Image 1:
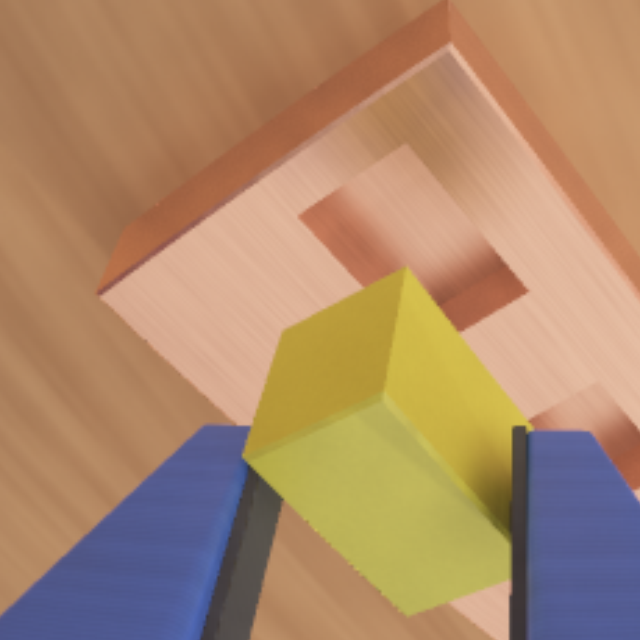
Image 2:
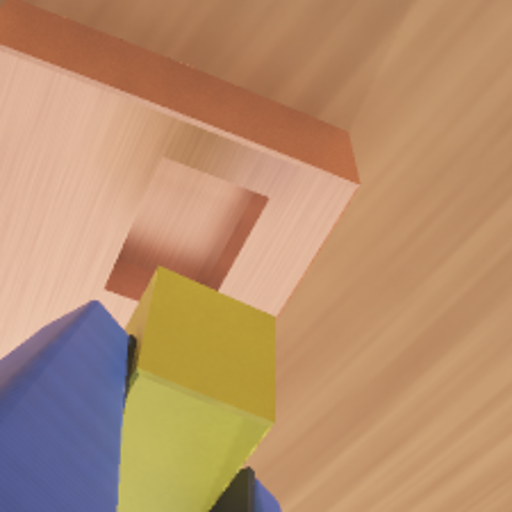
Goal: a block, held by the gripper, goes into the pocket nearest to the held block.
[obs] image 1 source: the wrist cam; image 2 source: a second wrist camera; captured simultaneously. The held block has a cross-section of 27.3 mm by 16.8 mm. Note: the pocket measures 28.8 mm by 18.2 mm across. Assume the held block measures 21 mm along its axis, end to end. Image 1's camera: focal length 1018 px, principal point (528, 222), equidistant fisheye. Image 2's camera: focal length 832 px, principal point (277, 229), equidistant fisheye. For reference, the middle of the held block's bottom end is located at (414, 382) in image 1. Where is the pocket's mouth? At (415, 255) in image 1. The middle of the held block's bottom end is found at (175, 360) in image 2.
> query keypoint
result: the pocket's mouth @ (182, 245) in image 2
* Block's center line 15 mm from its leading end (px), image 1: (401, 475)
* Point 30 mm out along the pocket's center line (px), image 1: (416, 399)
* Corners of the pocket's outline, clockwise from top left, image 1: (296, 216), (406, 142), (529, 291), (425, 353)
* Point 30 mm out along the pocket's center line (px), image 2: (170, 374)
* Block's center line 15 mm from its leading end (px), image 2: (163, 436)
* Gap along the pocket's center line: 2.78 cm
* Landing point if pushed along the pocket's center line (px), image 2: (185, 243)
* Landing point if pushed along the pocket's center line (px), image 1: (414, 251)

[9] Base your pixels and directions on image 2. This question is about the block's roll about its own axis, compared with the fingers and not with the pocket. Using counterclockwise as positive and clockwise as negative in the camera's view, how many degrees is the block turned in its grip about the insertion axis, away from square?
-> +31°

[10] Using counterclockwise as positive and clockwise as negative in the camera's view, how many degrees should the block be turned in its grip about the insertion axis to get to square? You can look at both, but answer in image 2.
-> -31°

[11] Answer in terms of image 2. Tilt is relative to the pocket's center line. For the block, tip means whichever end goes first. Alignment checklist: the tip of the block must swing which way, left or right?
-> left

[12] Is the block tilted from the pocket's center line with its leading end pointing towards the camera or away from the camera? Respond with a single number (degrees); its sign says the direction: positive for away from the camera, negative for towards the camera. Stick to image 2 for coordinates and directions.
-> 5

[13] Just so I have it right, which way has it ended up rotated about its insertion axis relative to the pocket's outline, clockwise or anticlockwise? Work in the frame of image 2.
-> Clockwise

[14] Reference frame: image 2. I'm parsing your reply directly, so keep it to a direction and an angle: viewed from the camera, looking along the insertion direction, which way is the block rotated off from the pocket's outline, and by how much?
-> clockwise 3°

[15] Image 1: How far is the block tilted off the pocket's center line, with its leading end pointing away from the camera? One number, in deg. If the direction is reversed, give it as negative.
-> 1
